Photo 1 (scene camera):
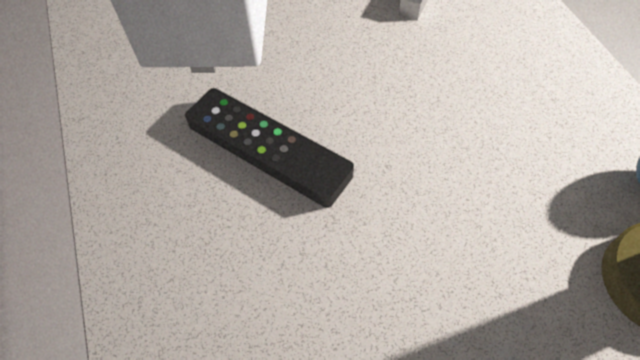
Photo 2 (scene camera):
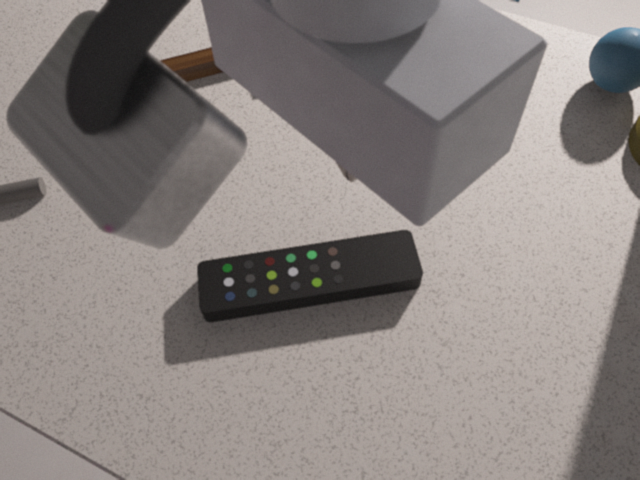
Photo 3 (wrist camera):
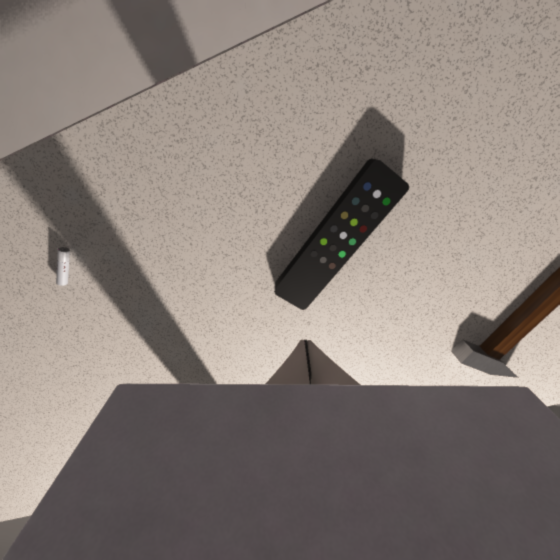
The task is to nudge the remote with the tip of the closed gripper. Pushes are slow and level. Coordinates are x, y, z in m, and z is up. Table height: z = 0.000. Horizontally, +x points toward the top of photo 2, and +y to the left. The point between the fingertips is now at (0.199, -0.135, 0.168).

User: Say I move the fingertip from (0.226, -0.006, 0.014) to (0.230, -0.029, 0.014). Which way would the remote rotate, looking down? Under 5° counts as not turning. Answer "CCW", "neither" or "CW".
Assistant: neither
